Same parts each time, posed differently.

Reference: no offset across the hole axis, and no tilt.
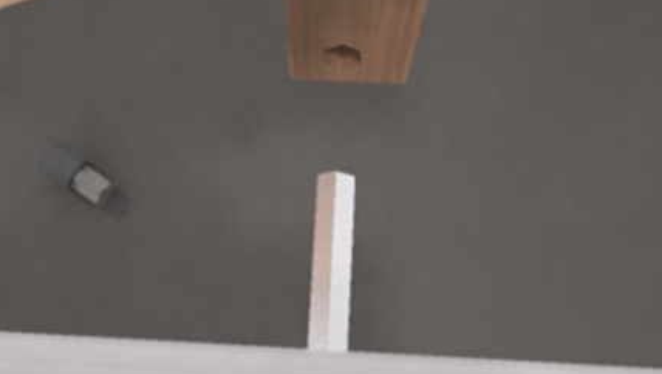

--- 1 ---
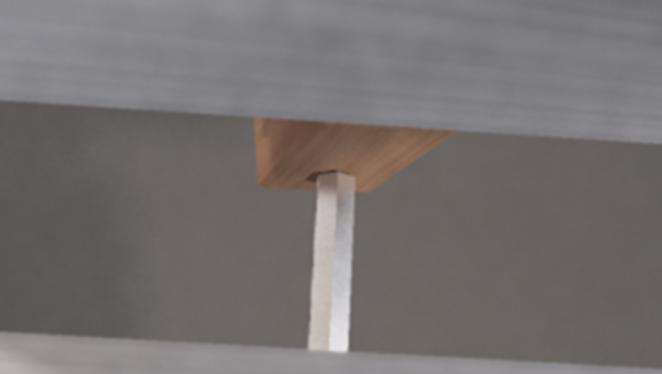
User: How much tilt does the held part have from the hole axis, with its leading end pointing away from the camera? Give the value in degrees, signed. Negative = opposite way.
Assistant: +5.5
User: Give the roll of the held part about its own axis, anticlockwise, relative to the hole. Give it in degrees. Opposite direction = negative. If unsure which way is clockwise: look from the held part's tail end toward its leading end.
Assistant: +15.7
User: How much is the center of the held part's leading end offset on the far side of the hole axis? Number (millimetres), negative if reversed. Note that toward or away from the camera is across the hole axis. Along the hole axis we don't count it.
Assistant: -0.9
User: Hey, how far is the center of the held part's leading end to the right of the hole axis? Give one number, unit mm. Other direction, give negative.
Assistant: +1.5
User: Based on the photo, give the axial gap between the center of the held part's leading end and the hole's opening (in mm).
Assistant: 0.6 mm

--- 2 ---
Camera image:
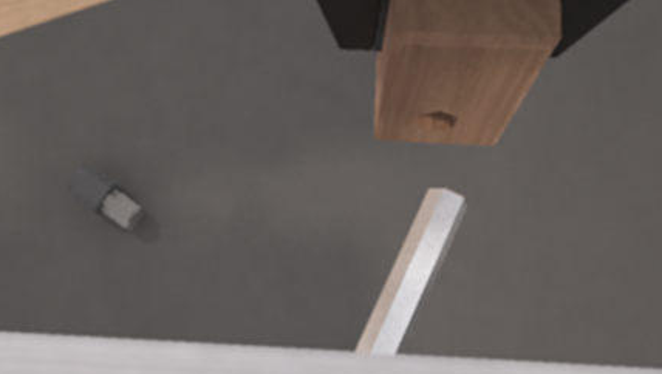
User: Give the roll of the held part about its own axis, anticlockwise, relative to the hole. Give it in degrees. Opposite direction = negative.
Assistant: +21.3
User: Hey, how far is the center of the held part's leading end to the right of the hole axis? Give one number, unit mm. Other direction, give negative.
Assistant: +2.2
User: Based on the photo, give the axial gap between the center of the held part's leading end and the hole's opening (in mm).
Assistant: 12.4 mm

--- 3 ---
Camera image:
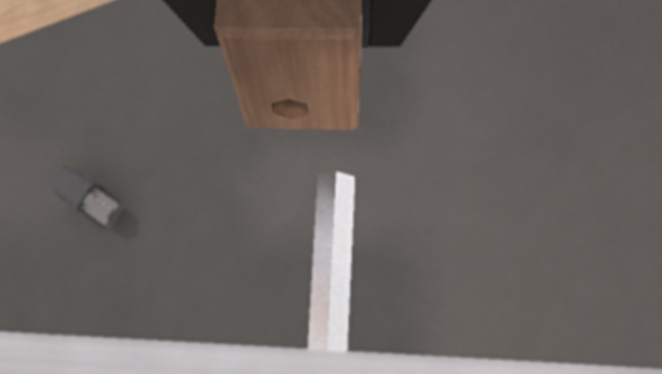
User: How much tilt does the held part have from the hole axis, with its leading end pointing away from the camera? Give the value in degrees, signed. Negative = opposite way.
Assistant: 0.0
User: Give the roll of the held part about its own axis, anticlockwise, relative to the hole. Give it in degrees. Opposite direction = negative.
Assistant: -3.0
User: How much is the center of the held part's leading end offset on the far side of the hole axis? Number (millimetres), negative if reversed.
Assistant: -7.0
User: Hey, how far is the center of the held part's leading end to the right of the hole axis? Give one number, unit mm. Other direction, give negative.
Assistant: +8.3
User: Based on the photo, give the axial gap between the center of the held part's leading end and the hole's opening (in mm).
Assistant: 15.2 mm

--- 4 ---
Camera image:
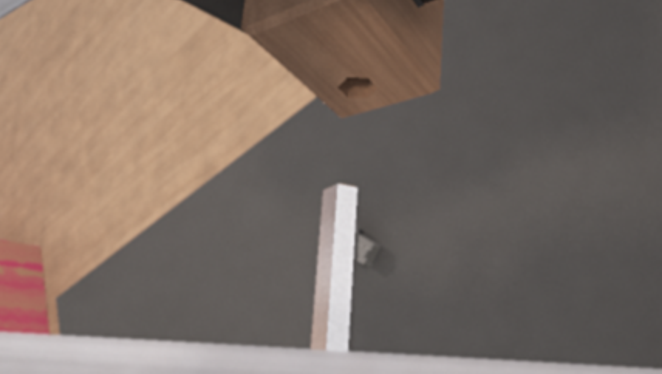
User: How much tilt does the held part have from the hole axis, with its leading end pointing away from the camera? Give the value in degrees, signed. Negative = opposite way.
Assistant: +5.6
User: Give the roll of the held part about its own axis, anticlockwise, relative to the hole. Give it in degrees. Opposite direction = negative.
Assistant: -19.3
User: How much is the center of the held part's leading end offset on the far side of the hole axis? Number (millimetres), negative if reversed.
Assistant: -1.6
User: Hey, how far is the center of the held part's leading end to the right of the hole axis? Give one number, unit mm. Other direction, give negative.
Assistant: -1.2
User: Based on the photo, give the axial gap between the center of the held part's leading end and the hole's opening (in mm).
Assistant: 21.0 mm
